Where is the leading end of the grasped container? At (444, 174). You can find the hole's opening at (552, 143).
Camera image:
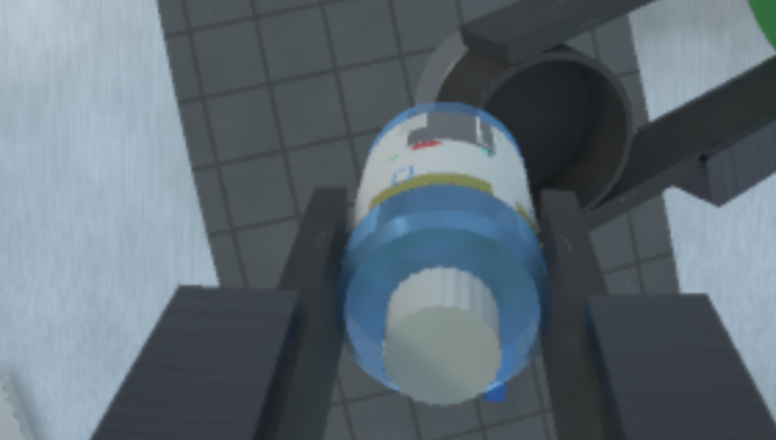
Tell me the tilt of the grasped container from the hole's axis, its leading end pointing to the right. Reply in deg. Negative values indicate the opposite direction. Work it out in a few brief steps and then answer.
Leading end at (444, 174)
50 mm back along its center line: (443, 280)
If it were straight, that would be at (538, 276)
The difference has a component of 91.0 px to the left
At about 5.76 px/mm, that's 91.0 / 5.76 = 15.8 mm
Its tail end leans asin(15.8 / 50) = 18° that way, so its leading end points to the right
So: 18

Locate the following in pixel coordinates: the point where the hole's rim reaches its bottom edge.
(548, 221)

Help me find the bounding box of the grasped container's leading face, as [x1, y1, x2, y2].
[376, 108, 513, 236]

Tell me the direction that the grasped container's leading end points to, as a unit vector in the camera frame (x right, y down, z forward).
[0.01, -0.23, 0.97]

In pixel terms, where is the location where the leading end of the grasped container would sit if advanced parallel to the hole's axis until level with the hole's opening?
(429, 157)

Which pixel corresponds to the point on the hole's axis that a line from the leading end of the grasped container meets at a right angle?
(571, 157)

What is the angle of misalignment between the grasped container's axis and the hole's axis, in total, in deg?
18°
